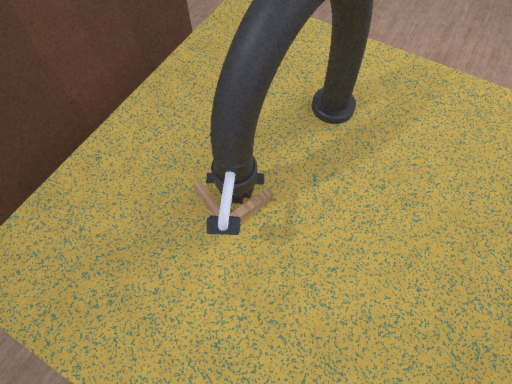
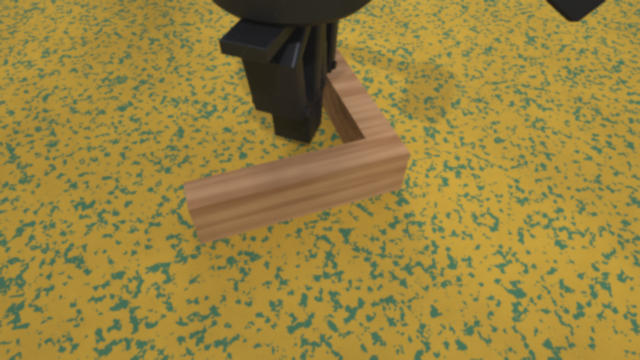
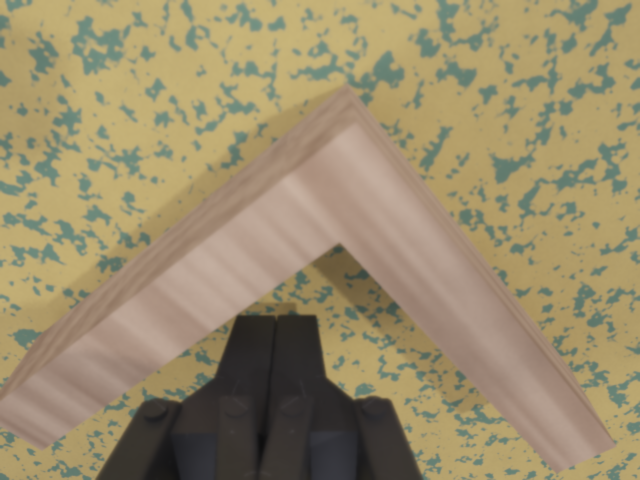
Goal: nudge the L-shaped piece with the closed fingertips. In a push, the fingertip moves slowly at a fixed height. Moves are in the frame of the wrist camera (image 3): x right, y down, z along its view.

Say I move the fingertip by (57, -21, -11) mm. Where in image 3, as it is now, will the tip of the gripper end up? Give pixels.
(526, 267)

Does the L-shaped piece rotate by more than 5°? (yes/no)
yes
